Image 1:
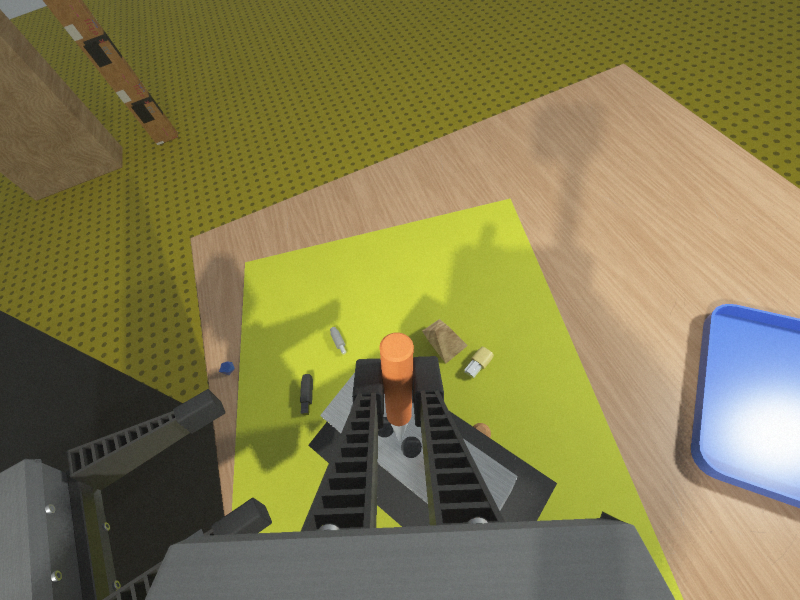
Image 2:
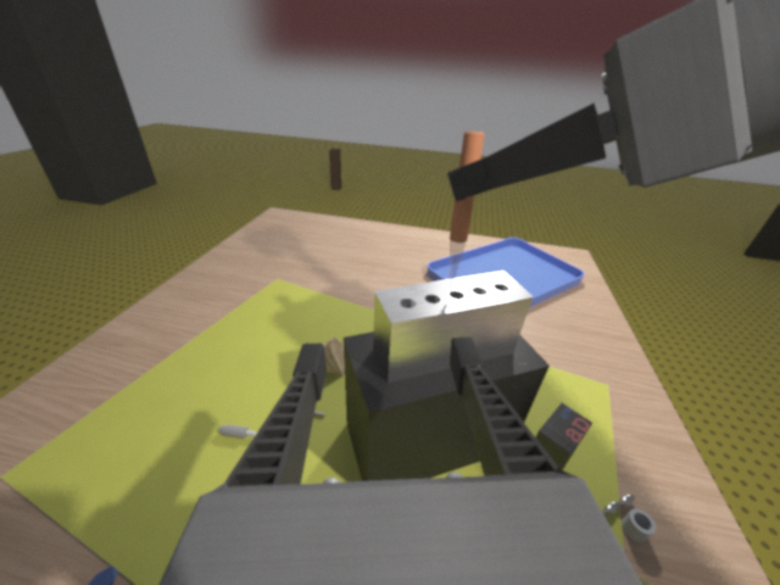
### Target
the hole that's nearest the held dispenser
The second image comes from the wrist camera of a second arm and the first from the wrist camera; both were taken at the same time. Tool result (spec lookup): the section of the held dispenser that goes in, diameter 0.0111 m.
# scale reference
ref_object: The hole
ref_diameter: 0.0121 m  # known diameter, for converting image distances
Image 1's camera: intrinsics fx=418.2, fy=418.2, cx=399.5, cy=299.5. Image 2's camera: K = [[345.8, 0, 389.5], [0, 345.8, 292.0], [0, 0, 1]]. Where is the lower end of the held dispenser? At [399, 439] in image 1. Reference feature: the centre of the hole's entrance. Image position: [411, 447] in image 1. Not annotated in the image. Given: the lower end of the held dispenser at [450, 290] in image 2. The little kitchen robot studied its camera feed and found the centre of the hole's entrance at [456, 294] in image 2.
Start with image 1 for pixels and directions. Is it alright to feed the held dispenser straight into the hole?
Not yet. Swing the held dispenser's tail end 9 degrees to the left and 5 degrees toward the bottom of the picture, pivoting on its lower end. Move the held dispenser 6 mm to the right and 3 mm toward the bottom of the picture. Then push it straight in.
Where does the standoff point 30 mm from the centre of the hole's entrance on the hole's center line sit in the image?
[402, 434]
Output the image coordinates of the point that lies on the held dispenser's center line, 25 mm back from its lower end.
[399, 423]
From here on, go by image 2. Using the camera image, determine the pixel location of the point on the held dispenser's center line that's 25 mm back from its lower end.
[455, 258]
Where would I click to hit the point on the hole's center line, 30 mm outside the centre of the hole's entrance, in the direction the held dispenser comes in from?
[463, 259]
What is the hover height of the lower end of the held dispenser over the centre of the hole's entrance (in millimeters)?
6
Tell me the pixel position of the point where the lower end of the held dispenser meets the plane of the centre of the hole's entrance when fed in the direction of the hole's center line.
[449, 296]
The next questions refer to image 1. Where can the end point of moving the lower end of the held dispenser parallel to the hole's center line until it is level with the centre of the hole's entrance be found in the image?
[401, 441]
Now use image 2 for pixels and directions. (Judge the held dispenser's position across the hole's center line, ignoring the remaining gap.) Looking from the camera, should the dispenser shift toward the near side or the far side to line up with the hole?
Far side
